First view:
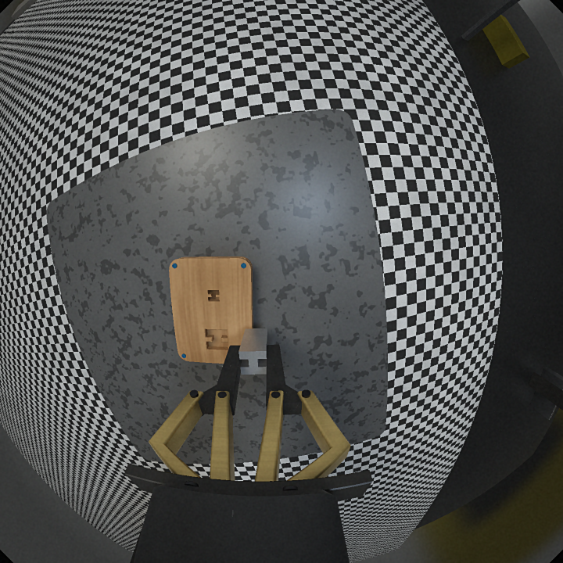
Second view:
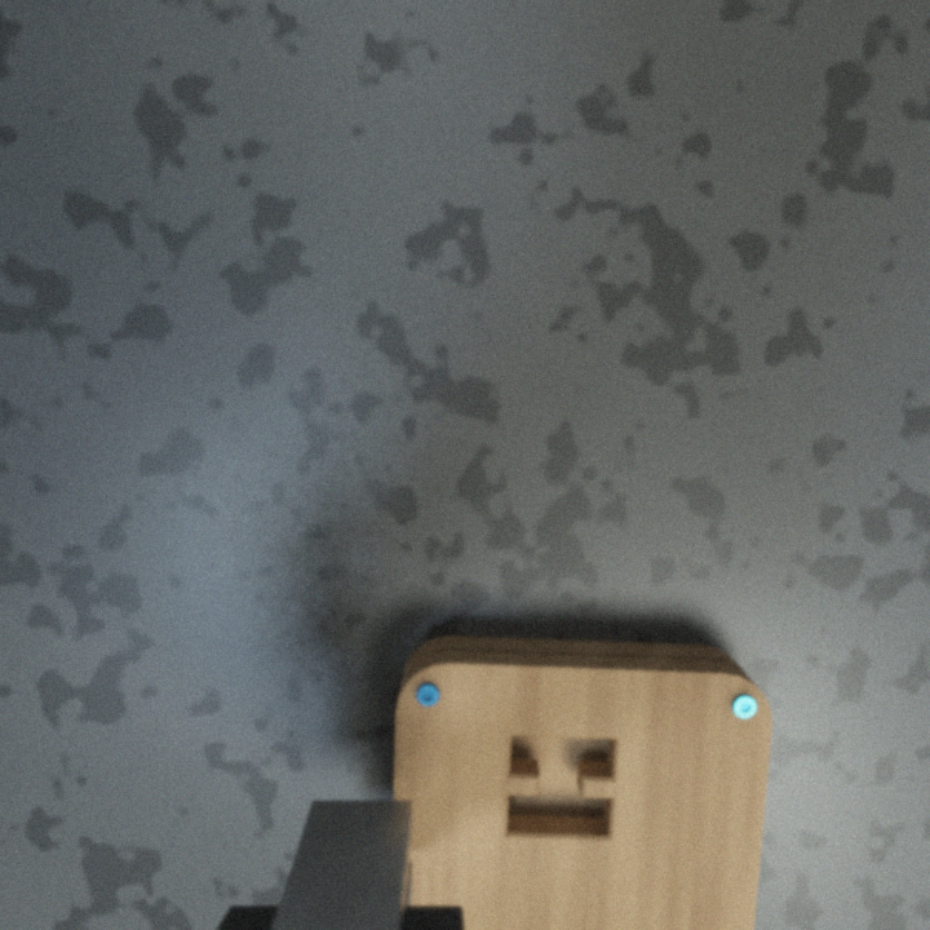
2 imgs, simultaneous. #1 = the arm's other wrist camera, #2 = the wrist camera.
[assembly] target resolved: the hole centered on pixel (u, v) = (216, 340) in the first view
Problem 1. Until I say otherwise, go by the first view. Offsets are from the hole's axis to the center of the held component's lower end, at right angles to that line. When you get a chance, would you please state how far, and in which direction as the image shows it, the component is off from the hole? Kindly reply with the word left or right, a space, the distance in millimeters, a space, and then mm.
right 29.9 mm
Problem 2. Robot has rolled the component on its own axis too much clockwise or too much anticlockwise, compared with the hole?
anticlockwise
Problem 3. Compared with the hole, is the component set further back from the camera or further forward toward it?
Further forward
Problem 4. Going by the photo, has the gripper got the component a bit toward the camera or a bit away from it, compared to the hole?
A bit toward the camera, 17.4 mm.
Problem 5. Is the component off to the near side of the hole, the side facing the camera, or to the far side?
near
